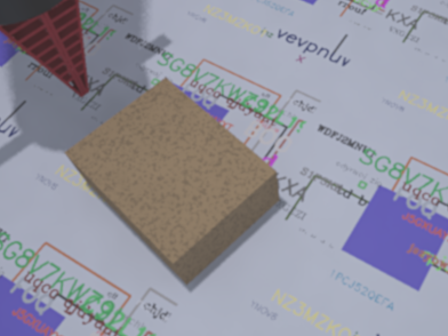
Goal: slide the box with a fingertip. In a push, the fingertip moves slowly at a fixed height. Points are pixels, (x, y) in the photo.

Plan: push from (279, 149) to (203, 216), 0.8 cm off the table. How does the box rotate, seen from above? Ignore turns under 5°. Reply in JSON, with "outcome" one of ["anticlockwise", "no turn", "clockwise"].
{"outcome": "clockwise"}
